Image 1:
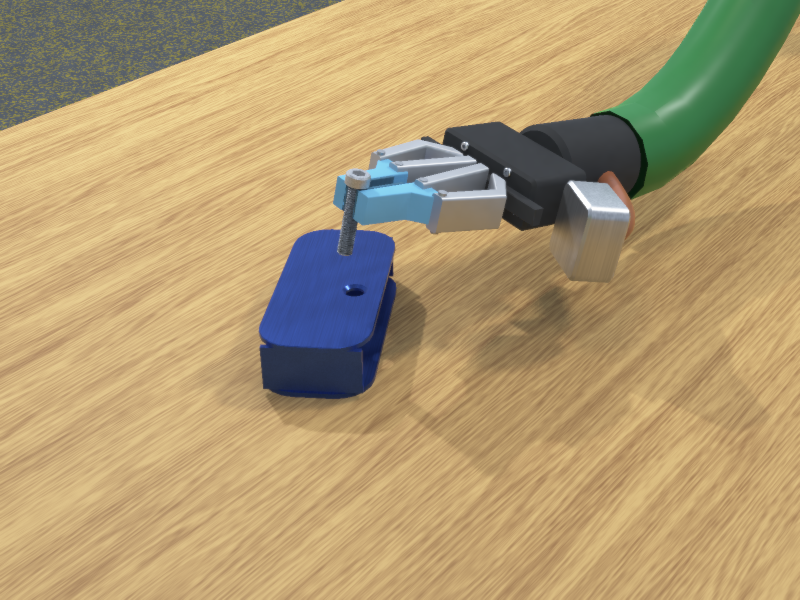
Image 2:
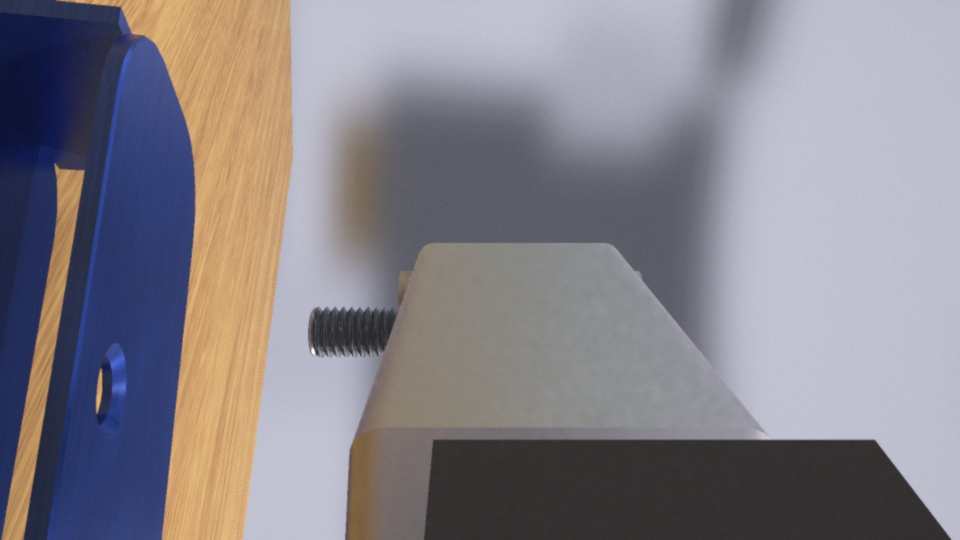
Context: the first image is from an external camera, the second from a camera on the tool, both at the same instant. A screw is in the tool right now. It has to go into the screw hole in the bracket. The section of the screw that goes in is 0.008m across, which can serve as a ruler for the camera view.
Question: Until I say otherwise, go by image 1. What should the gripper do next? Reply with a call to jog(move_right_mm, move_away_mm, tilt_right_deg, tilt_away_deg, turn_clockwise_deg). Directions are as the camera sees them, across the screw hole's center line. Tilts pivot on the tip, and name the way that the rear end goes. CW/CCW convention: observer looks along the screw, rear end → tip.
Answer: jog(4.3, 8.8, -12, 0, 0)
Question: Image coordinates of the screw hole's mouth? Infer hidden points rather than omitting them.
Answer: [354, 290]
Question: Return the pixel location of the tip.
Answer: [344, 252]
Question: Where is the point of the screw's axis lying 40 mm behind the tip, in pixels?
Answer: [357, 180]
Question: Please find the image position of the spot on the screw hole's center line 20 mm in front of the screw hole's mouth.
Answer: [353, 255]
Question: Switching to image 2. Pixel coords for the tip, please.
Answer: [313, 332]
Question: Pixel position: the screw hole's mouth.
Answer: [112, 390]
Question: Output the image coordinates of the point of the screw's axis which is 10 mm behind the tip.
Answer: [378, 332]
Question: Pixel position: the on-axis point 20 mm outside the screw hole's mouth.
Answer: [262, 390]
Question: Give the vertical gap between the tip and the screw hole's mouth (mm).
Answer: 26.7 mm
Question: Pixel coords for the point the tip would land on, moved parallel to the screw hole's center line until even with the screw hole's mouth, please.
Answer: [126, 329]
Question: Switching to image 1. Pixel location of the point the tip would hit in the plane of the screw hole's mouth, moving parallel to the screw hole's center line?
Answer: [346, 298]
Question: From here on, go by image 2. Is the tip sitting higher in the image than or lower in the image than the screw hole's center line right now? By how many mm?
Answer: higher, 8.7 mm
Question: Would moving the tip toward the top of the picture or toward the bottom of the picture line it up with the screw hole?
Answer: down
